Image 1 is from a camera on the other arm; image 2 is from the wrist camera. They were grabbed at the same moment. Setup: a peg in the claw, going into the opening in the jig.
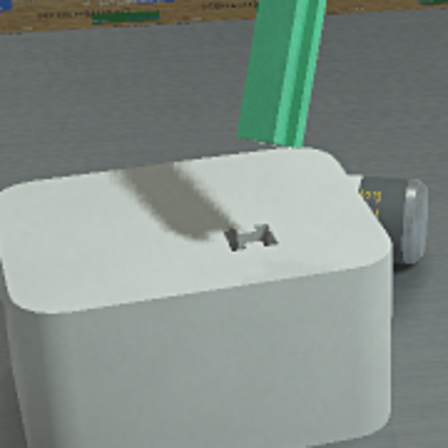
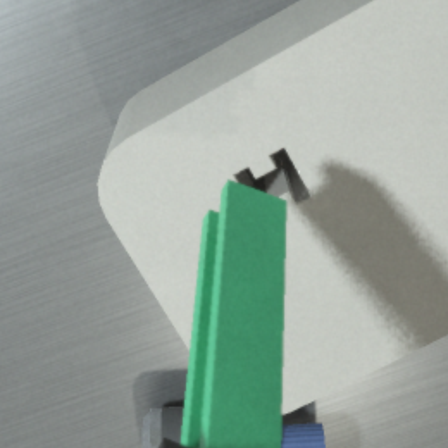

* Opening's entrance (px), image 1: [249, 236]
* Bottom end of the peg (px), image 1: [268, 143]
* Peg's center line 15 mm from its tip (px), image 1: [280, 72]
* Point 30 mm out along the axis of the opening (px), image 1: [244, 111]
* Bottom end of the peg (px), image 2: [244, 208]
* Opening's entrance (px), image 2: [272, 185]
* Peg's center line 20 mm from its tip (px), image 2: [238, 308]
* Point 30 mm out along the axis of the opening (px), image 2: [285, 240]
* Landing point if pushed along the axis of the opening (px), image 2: [238, 166]
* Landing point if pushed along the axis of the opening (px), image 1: [272, 246]

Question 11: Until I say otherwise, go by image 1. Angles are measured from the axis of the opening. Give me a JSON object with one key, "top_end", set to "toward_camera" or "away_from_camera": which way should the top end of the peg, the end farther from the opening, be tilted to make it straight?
{"top_end": "toward_camera"}

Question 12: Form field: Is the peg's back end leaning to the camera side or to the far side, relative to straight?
The back end leans 26° to the far side.

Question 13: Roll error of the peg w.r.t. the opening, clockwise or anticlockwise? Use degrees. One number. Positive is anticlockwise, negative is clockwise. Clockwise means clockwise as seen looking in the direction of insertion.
+36

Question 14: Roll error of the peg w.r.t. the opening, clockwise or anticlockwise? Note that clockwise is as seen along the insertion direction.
Anticlockwise

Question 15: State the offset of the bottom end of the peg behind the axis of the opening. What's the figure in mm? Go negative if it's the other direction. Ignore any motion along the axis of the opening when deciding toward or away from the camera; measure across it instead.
-5.1

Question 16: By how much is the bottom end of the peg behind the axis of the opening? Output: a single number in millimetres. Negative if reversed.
-5.1

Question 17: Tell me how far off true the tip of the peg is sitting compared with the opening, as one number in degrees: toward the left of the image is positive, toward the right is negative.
12°

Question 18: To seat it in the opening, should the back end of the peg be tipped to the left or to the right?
left

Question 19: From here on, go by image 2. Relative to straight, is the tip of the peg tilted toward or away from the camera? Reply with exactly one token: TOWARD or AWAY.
TOWARD
